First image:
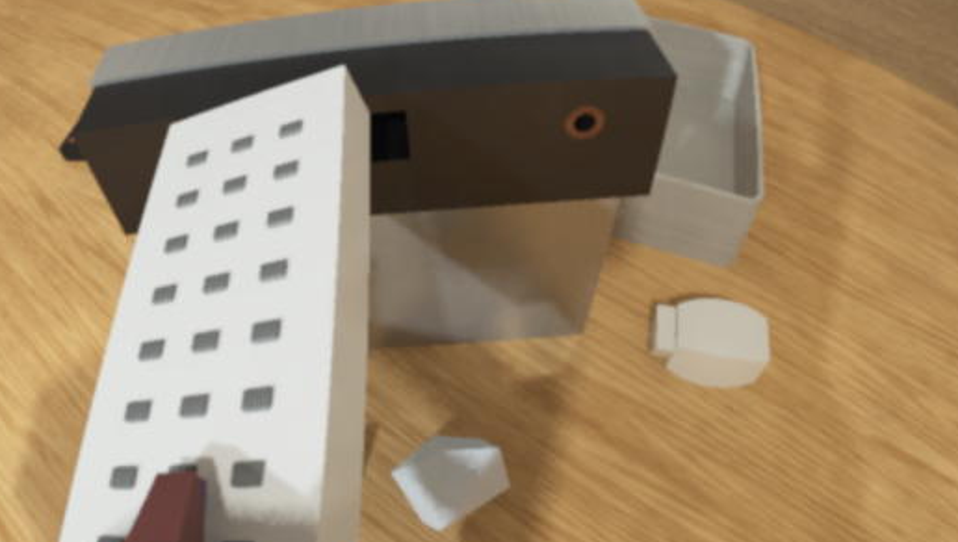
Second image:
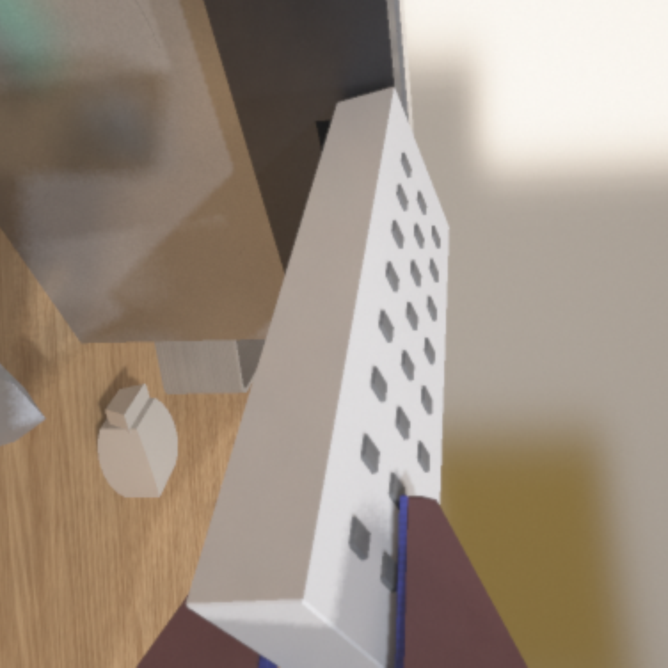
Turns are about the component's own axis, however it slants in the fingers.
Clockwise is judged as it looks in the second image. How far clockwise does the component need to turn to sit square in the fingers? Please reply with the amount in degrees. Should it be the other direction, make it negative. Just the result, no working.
15
